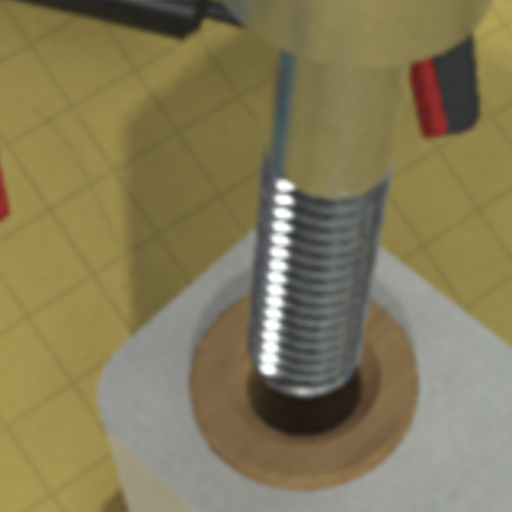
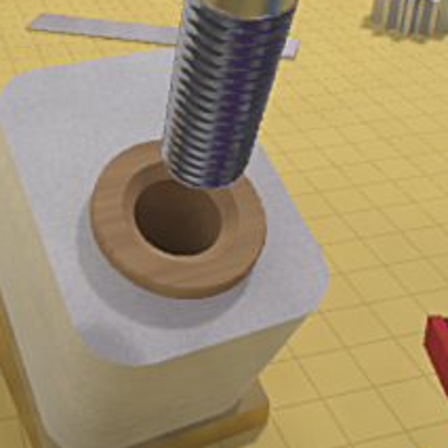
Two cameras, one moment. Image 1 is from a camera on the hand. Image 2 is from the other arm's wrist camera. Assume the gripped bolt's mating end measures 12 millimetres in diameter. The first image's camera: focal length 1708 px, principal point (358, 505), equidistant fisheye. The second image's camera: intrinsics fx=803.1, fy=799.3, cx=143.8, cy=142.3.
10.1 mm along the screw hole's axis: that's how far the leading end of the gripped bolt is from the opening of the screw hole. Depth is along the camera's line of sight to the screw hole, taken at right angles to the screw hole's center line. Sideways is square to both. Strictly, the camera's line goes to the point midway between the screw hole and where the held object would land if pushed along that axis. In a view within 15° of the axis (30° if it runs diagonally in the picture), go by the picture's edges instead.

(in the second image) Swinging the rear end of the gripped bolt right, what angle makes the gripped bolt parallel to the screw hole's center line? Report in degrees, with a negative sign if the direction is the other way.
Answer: 6
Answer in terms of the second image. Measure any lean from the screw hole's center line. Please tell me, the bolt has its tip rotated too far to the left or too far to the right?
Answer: Too far to the right.
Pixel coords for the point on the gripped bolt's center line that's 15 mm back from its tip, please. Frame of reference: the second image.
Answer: (220, 83)
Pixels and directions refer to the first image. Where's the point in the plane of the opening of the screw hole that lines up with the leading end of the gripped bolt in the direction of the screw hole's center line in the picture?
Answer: (305, 396)
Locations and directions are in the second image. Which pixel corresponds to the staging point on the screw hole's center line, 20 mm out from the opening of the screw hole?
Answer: (219, 122)
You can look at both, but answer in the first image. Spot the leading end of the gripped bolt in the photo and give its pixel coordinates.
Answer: (303, 350)
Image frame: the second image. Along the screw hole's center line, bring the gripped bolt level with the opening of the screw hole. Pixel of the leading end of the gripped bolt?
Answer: (186, 196)
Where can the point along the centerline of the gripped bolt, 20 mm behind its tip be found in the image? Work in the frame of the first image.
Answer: (318, 230)
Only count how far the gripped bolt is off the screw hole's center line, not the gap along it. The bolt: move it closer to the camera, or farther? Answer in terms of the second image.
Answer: Closer
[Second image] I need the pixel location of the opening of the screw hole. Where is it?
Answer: (181, 209)
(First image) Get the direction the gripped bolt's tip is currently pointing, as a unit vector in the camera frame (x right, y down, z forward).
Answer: [-0.10, 0.49, 0.86]
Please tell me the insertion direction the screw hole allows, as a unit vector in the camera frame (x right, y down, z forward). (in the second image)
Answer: [-0.19, 0.59, 0.78]
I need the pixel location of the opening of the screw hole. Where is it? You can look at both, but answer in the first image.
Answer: (303, 376)
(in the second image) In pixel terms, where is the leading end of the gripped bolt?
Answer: (204, 155)
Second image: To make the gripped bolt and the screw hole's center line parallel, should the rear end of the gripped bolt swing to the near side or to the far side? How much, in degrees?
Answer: 5° to the far side
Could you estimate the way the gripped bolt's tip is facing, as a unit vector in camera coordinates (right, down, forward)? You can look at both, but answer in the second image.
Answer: [-0.07, 0.57, 0.82]
